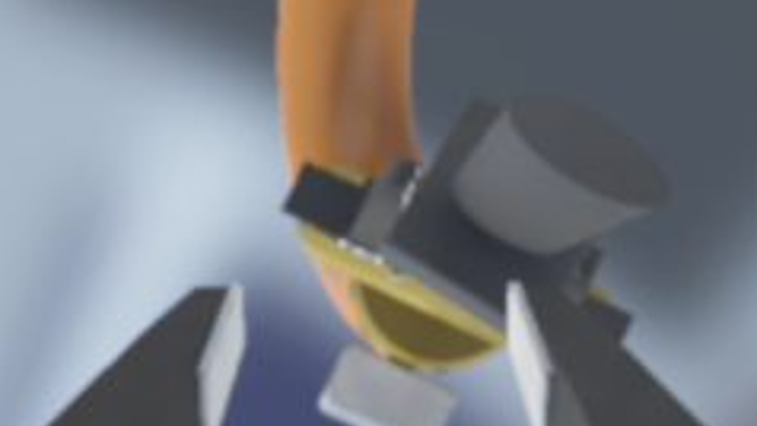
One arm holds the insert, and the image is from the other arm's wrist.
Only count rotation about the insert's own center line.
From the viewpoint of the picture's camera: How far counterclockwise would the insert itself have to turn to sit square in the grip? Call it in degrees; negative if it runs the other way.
6
